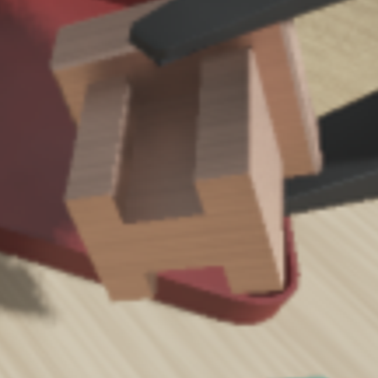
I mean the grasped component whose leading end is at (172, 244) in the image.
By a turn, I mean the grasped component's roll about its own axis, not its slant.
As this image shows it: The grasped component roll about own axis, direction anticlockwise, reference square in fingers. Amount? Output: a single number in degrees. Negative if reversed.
15

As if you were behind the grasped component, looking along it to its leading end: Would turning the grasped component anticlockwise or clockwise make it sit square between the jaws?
Anticlockwise
